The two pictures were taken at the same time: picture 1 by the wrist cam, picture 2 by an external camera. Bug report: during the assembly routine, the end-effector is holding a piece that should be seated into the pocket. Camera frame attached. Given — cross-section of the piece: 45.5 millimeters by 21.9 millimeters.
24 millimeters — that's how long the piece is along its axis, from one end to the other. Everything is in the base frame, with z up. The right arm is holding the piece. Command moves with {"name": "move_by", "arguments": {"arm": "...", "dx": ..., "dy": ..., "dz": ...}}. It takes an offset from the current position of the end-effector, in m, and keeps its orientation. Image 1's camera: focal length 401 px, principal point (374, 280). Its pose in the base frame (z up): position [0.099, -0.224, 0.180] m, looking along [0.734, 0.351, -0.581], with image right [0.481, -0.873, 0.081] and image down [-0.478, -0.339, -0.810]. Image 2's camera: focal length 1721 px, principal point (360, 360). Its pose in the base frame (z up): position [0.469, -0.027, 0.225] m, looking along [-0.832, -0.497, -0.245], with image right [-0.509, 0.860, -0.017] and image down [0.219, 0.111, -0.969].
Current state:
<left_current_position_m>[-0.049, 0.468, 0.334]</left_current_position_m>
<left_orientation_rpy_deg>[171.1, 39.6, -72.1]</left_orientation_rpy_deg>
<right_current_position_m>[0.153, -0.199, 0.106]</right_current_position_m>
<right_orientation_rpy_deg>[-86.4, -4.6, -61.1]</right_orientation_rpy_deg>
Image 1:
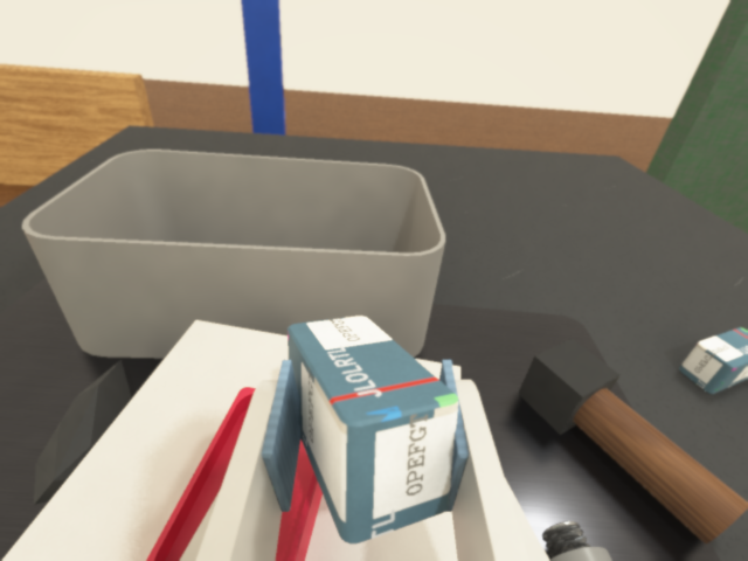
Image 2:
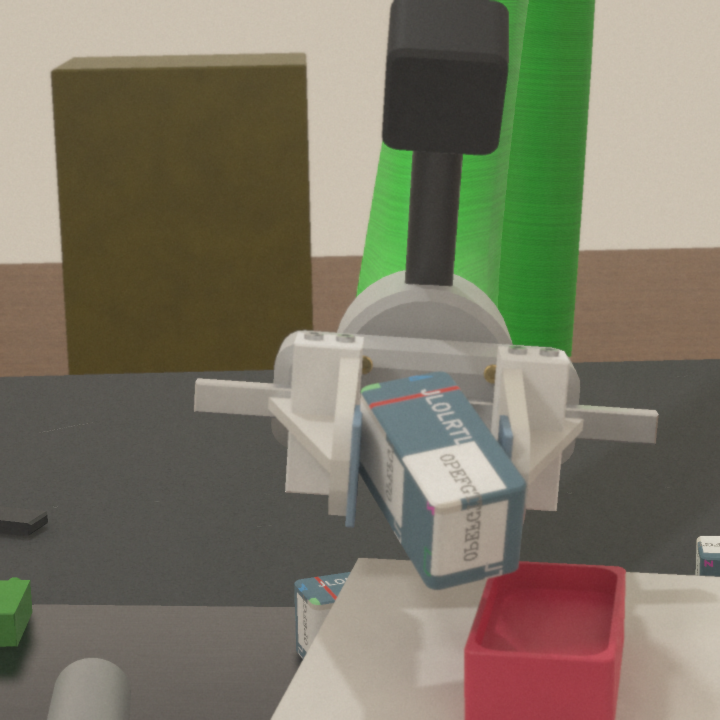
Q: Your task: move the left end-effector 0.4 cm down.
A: {"name": "move_by", "arguments": {"arm": "left", "dx": 0.000, "dy": 0.000, "dz": -0.004}}
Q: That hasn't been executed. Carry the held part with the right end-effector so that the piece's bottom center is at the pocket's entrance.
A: {"name": "move_by", "arguments": {"arm": "right", "dx": -0.009, "dy": 0.024, "dz": -0.020}}
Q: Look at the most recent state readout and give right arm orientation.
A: [-86.4, -4.6, -61.1]
